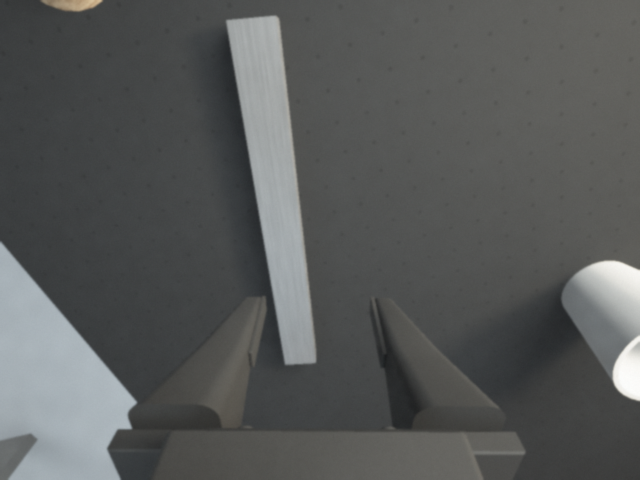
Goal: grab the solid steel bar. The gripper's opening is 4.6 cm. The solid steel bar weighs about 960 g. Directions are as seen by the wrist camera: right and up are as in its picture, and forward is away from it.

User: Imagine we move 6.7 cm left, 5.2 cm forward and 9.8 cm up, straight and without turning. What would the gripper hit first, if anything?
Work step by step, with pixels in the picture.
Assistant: Path of the gripper's tip: [318, 303] to [205, 122]
Height above the table: 12.1 cm to 3.0 cm
Nothing is in the way.
Answer: Nothing

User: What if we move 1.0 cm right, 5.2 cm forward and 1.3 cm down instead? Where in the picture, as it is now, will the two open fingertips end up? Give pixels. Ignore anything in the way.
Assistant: [297, 309] and [374, 310]

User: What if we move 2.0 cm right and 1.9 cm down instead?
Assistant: [311, 345] and [414, 346]

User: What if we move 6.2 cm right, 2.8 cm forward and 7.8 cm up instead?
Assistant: [392, 143] and [479, 144]

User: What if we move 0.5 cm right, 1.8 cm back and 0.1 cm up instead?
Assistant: [272, 307] and [389, 308]
